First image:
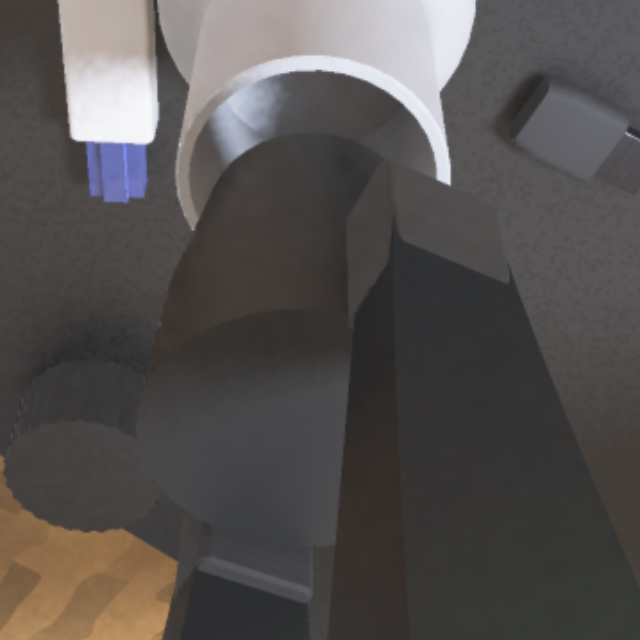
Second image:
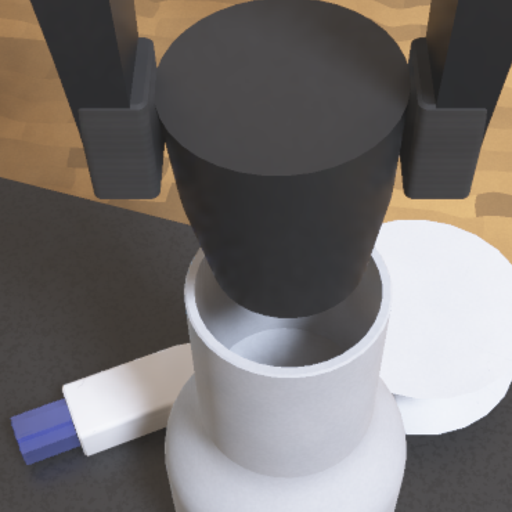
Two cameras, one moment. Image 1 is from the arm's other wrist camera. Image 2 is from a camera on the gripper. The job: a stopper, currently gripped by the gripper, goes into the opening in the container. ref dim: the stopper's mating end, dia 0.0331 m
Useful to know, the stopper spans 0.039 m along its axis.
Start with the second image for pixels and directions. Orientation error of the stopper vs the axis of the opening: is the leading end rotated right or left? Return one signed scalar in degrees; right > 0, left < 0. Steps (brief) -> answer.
Leading end at [289, 252]
30 mm back along its center line: [283, 126]
If it were straight, that would be at [291, 124]
The difference has a component of 8.1 px left
At about 6.94 px/mm, that's 8.1 / 6.94 = 1.2 mm
Its back end leans asin(1.2 / 30) = 2° that way, so its leading end points right
Final answer: 2
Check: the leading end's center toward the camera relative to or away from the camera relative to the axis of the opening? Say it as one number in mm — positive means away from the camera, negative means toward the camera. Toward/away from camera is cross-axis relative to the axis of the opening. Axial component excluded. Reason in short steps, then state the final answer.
The second image: leading end at [289, 252], opening at [288, 286]
The first image: leading end at [311, 222], opening at [313, 183]
Let g be the gap along the axis, d the offset away from the second image's camera, and s the offset to the right in the second image
s ≈ 0.0 mm
In the second image it looks 5.7 mm out along the axis: 0.59 g + 0.81 d = 5.7
In the first image it looks 4.9 mm out along the axis: 0.52 g - 0.38 d - 0.77 s = 4.9
Solving: g = 9.5 mm, d = 0.1 mm
Final answer: 0.1
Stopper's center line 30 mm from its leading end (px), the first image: [305, 381]
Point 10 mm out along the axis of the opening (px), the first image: [312, 224]
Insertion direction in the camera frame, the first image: [0.00, -0.62, 0.78]
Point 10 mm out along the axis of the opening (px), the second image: [289, 251]
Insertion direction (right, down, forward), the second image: [0.00, 0.58, 0.81]
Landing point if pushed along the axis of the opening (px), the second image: [288, 285]
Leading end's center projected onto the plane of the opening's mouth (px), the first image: [312, 183]
